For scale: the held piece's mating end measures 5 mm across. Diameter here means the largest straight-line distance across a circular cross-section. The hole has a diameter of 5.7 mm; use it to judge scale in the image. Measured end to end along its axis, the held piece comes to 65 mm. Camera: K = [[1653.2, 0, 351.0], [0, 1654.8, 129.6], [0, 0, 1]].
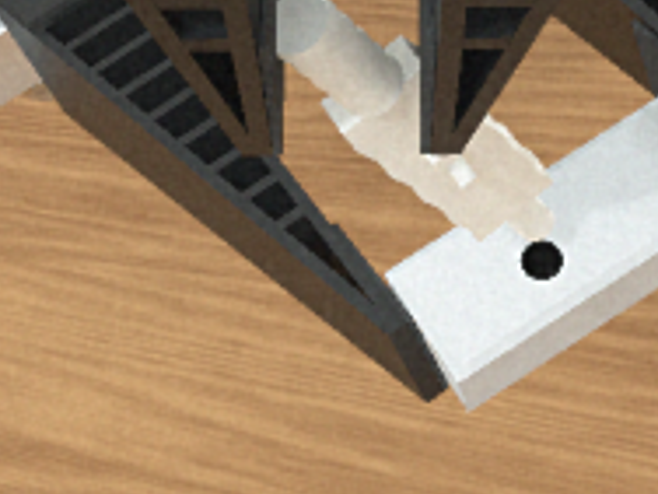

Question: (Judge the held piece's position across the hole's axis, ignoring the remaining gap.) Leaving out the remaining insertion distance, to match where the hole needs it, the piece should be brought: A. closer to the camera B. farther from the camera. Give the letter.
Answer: A
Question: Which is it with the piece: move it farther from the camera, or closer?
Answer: Move it closer to the camera, 1.8 mm.
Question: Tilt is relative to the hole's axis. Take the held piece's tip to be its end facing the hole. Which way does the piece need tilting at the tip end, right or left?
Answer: Left
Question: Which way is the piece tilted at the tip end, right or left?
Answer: Right
